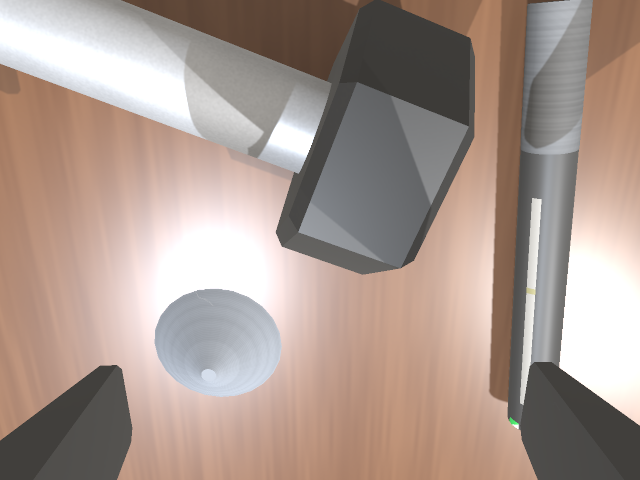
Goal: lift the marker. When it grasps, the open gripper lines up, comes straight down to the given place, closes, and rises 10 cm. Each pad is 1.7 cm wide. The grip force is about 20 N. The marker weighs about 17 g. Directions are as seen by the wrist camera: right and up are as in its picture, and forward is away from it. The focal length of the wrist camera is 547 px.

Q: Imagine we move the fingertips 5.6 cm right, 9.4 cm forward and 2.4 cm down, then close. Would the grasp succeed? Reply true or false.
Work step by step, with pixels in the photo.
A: Open fingertips: (376, 388) and (582, 387)
Their height above the table: 0.7 cm
Way in: clear.
The fingers overlap it by 1.0 cm from their tips.
Width at the pads: 1.7 cm
Once gripped, the pads press on it head-on.
Weight: about 17 g
Center of mass: (542, 240), 5.8 cm horizontally from the middle of where it's gripped
The pads can hold that.
Answer: true
